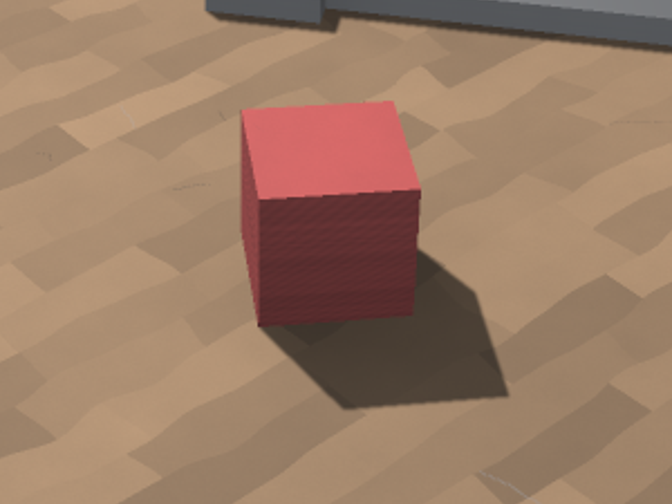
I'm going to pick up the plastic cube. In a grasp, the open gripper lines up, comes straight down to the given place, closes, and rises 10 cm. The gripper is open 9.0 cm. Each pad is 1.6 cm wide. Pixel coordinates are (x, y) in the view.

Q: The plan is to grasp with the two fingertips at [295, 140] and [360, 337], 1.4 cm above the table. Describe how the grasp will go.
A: It's held firmly, and lifts cleanly.
